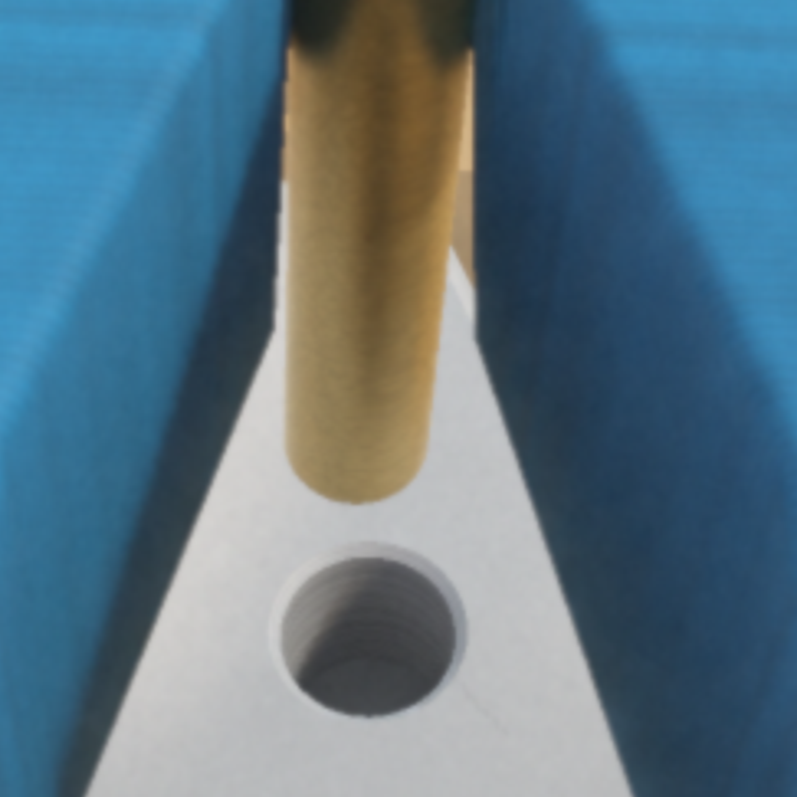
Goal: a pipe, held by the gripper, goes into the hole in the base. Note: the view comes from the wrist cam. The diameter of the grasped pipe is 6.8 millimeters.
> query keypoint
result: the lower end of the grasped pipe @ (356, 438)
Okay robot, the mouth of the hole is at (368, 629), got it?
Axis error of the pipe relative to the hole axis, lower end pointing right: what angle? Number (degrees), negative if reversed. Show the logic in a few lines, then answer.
Lower end at (356, 438)
30 mm back along its center line: (380, 55)
If it were straight, that would be at (354, 12)
The difference has a component of 25.6 px right
At about 26.57 px/mm, that's 25.6 / 26.57 = 1.0 mm
Its back end leans asin(1.0 / 30) = 2° that way, so its lower end points left
Answer: -2
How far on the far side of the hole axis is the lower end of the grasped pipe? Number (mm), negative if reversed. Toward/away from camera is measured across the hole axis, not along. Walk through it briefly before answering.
Lower end at (356, 438), hole at (368, 629)
Gap along the axis ≈ 17.6 mm
Pushed straight in, it lands at (356, 622)
Its miss has a component of 7.9 px to the far side
Scale that way ≈ 17.67 px/mm
Offset = 7.9 / 17.67 = 0.4 mm
Answer: 0.4
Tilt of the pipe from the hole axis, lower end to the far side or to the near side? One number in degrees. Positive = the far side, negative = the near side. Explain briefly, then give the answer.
Lower end at (356, 438)
30 mm back along its center line: (380, 55)
If it were straight, that would be at (354, 12)
The difference has a component of 41.1 px to the near side
At about 20.12 px/mm, that's 41.1 / 20.12 = 2.0 mm
Its back end leans asin(2.0 / 30) = 4° that way, so its lower end points to the far side
Answer: 4
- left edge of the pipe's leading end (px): (283, 437)
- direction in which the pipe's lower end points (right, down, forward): [-0.05, 0.61, 0.79]
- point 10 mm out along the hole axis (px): (368, 530)
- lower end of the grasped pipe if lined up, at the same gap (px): (368, 446)
